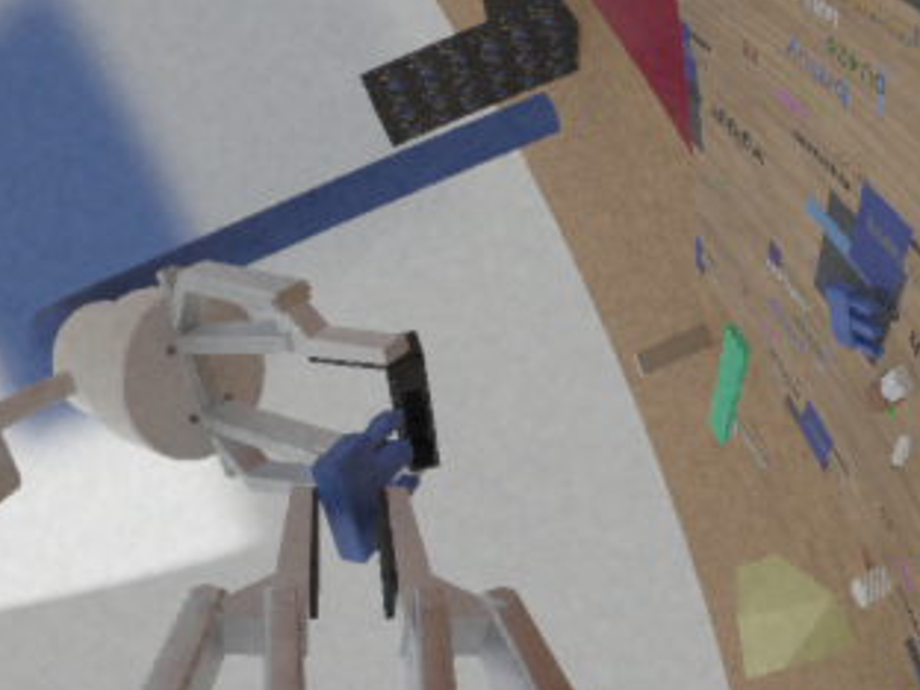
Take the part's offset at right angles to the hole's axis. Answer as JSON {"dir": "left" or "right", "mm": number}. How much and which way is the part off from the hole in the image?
{"dir": "left", "mm": 5.7}
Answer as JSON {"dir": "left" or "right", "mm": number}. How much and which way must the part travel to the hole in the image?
{"dir": "right", "mm": 5.7}
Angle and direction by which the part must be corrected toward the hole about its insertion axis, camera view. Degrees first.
5.4° clockwise
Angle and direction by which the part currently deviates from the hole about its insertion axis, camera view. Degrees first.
5.4° counterclockwise
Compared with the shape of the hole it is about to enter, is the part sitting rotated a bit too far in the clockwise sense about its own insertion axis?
No
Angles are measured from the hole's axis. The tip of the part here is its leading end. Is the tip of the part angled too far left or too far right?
Too far right
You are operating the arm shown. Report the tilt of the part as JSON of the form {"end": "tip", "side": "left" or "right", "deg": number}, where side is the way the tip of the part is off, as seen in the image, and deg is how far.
{"end": "tip", "side": "right", "deg": 33.6}
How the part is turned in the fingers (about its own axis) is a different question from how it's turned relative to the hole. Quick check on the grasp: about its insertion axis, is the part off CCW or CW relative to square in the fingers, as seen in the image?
CCW
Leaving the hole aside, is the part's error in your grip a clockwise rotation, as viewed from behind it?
No
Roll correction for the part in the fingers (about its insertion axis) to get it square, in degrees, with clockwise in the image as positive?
20.6°
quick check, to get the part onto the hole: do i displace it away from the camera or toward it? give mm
away from the camera, 4.3 mm
